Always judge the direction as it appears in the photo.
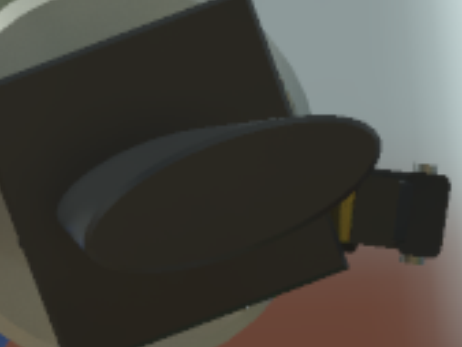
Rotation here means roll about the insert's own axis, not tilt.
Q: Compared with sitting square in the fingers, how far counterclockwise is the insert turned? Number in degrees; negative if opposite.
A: +28.0
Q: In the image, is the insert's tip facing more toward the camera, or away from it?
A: Toward
